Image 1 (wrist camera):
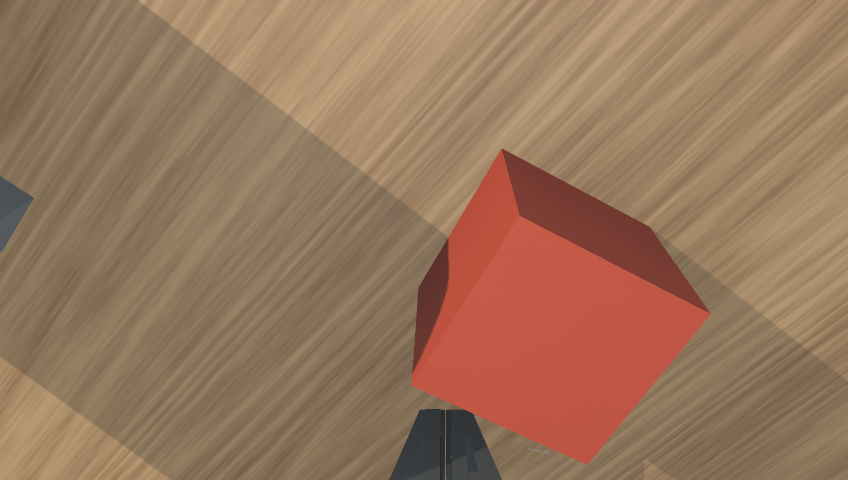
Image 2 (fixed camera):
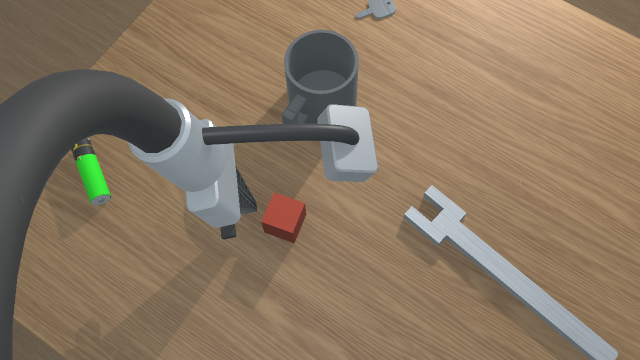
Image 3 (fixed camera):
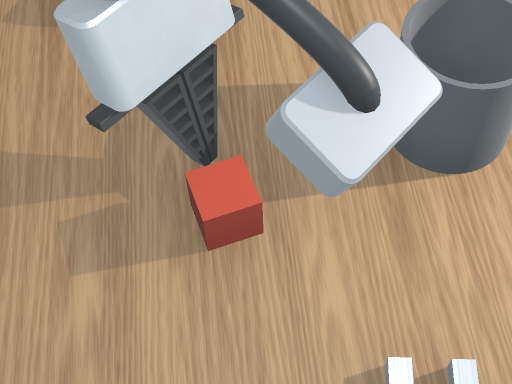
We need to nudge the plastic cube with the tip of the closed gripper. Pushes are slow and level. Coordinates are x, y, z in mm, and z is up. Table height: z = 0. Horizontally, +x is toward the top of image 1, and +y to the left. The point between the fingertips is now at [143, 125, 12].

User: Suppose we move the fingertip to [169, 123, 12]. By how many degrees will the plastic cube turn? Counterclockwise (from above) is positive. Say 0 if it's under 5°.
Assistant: -12

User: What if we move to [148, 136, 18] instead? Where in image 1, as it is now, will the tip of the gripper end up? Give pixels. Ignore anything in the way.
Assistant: [388, 428]

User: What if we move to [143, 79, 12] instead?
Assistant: [684, 432]
